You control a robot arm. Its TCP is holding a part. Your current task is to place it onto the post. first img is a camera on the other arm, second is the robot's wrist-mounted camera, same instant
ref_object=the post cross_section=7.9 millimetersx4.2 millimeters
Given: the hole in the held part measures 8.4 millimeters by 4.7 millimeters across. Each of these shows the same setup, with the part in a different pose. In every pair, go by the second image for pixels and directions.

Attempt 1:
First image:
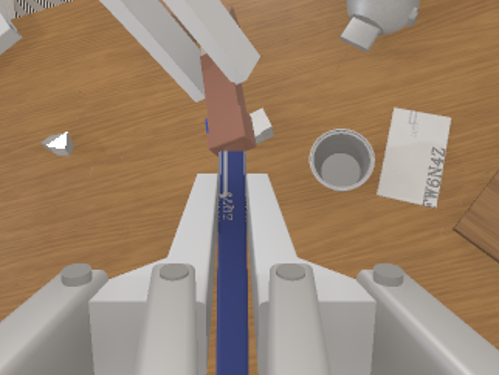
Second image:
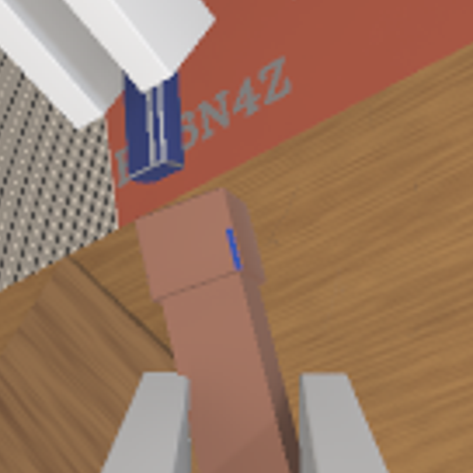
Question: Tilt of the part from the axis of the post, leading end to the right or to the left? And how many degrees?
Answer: left, 9°
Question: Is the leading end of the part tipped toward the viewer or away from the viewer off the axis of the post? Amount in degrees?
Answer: away, 3°
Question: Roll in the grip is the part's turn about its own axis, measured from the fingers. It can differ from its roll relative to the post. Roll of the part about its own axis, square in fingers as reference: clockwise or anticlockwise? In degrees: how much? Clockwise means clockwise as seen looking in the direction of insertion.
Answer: anticlockwise, 21°

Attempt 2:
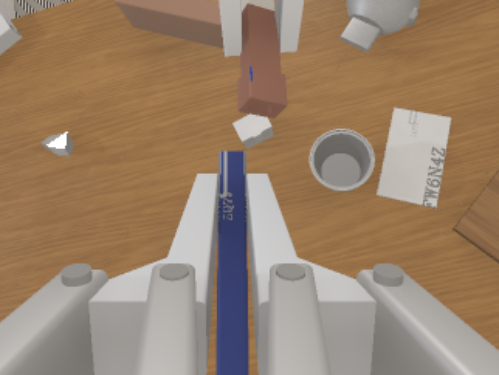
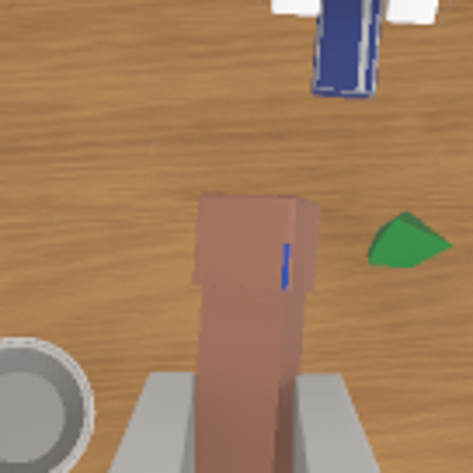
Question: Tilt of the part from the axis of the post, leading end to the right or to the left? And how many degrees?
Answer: left, 1°
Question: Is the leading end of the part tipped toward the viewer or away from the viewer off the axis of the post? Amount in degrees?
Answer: toward, 2°
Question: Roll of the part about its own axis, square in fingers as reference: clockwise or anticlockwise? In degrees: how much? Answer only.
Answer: anticlockwise, 24°

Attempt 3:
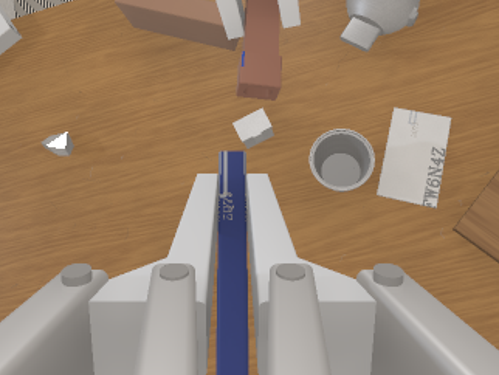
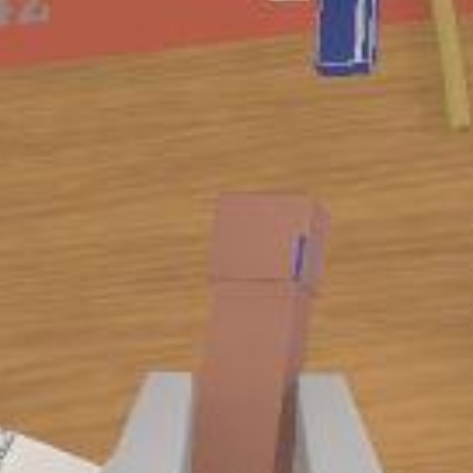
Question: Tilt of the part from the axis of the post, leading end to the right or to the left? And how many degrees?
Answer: right, 4°
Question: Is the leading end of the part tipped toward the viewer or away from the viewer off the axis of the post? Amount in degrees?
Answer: away, 1°
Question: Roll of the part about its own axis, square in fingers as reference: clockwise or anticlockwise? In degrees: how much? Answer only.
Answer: anticlockwise, 20°

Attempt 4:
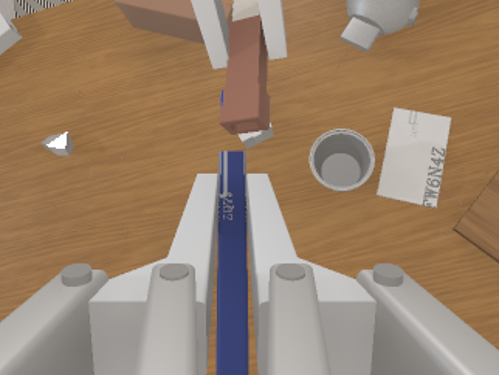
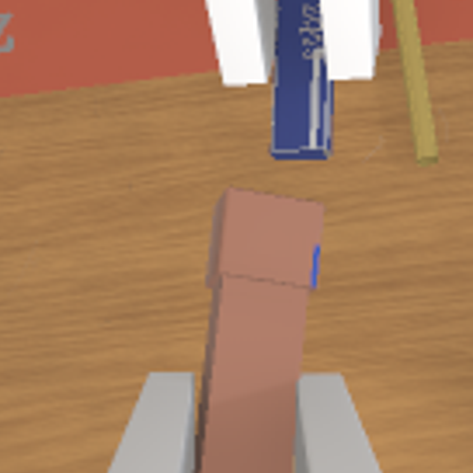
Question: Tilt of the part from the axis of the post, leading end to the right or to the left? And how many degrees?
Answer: right, 3°
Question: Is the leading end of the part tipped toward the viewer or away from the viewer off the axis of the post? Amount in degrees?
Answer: 0°
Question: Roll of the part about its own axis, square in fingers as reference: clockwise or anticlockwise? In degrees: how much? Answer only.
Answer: clockwise, 12°
